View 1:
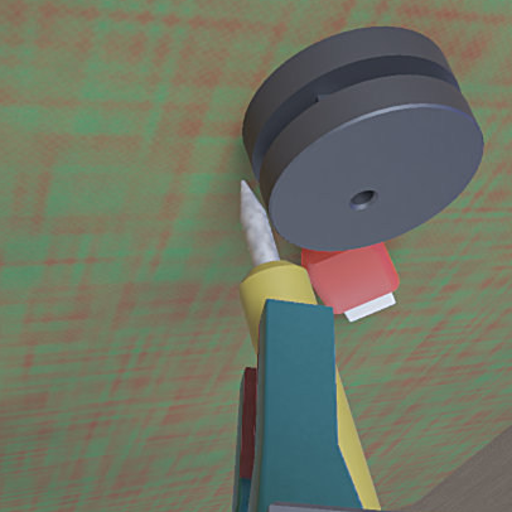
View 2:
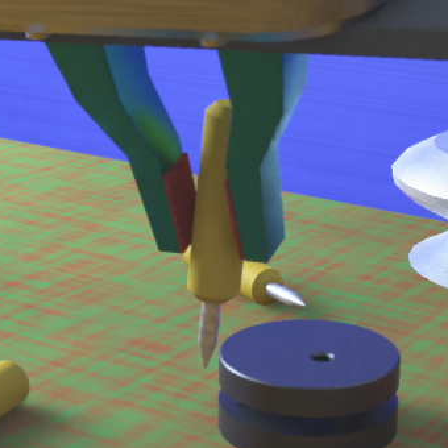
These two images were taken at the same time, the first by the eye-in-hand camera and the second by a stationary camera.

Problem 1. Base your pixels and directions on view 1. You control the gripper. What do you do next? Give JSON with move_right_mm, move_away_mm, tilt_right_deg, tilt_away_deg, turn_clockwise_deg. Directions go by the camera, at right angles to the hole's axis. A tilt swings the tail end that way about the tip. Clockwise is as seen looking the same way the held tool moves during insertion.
{"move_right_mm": 17.9, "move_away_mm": 25.2, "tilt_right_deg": 2, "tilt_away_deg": -6, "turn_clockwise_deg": 0}
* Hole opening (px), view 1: [363, 200]
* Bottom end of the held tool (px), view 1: [242, 181]
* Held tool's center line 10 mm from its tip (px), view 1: [259, 237]
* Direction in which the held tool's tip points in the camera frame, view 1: [-0.28, -0.91, 0.30]
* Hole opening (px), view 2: [321, 356]
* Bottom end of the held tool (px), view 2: [204, 367]
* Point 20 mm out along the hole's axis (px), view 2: [324, 271]
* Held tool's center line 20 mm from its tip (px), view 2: [214, 278]
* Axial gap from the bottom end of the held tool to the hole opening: 5 mm
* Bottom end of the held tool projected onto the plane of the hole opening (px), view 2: [204, 388]
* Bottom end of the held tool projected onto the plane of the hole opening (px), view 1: [234, 157]
